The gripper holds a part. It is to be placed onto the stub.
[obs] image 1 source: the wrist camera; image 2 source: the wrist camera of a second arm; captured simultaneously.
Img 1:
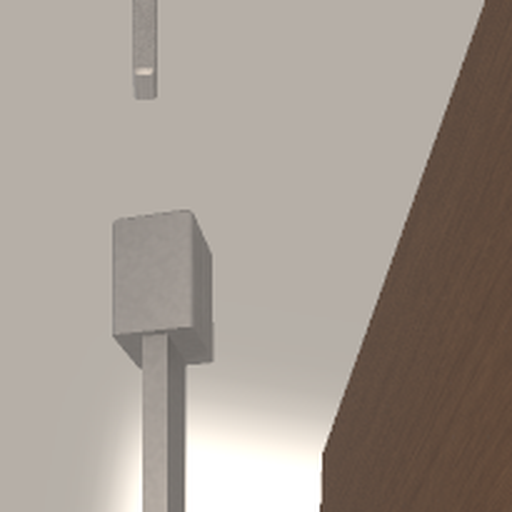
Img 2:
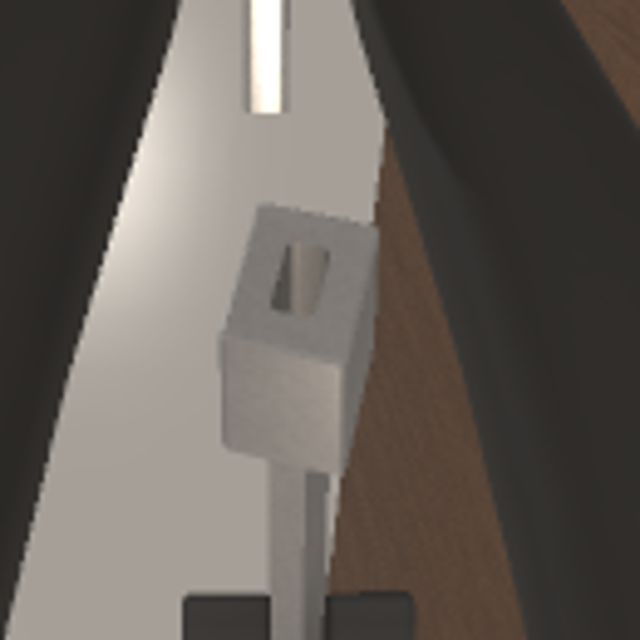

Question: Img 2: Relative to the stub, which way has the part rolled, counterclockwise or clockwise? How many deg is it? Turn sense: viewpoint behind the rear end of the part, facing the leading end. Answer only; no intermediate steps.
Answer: 13.1° counterclockwise
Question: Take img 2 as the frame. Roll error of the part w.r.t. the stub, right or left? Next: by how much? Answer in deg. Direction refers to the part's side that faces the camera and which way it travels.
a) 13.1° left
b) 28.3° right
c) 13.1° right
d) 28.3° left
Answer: a
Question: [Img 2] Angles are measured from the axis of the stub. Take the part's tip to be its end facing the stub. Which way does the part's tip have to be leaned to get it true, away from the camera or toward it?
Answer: Away
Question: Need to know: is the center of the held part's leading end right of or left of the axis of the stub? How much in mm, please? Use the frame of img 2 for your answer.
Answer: 2.4 mm right
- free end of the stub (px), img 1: [144, 87]
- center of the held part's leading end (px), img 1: [164, 237]
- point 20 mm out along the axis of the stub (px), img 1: [144, 243]
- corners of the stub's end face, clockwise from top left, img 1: [135, 74], [152, 74], [153, 99], [137, 100]
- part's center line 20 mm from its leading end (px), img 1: [165, 404]
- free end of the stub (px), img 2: [267, 87]
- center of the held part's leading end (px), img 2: [300, 278]
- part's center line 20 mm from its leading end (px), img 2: [300, 440]
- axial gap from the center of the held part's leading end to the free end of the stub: 19.2 mm
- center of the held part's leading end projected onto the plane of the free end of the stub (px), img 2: [302, 86]
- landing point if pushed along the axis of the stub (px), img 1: [164, 87]
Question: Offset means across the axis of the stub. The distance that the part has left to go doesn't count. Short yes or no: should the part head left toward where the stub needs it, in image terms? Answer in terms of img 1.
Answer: Yes
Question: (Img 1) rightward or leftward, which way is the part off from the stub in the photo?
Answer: rightward
